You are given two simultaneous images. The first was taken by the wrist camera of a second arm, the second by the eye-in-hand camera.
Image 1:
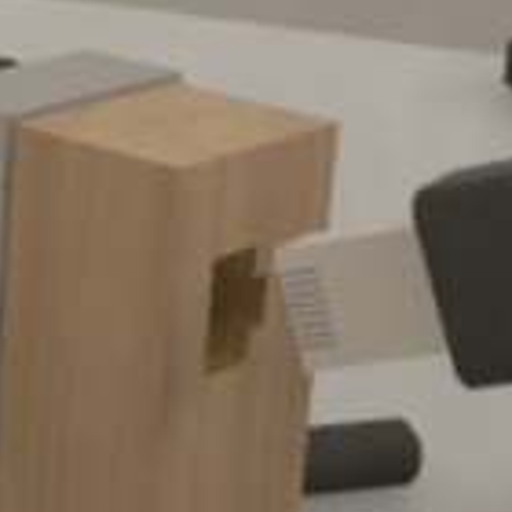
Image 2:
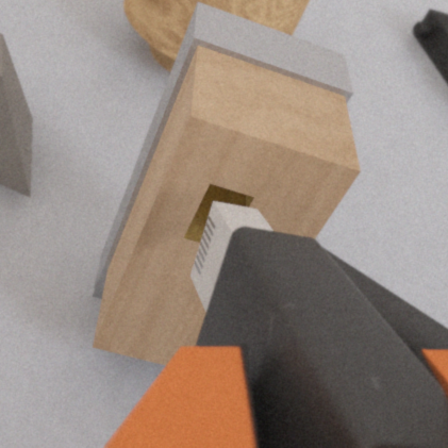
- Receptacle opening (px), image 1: (230, 311)

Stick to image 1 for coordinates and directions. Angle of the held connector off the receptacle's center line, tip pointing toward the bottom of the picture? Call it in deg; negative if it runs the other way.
24
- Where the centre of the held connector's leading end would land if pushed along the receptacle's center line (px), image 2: (224, 204)
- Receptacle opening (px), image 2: (217, 218)

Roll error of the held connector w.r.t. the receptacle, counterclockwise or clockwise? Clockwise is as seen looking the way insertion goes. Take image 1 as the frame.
Counterclockwise

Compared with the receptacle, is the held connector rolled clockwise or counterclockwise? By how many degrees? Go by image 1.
Counterclockwise, 2 degrees
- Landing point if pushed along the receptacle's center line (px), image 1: (231, 281)

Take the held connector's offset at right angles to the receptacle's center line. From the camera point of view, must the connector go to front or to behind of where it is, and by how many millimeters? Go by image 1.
To behind, 1 mm

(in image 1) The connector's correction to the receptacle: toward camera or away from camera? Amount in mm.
Away from camera, 1 mm.
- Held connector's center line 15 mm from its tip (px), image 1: (456, 279)
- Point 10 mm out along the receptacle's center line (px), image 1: (320, 340)
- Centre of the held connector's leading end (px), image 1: (303, 303)
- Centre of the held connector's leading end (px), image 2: (223, 241)
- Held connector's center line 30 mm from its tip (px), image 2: (298, 374)

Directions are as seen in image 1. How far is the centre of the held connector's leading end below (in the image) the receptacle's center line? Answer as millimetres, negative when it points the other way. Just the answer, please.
-3

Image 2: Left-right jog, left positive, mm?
1 mm

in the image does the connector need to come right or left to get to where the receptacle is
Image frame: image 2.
left
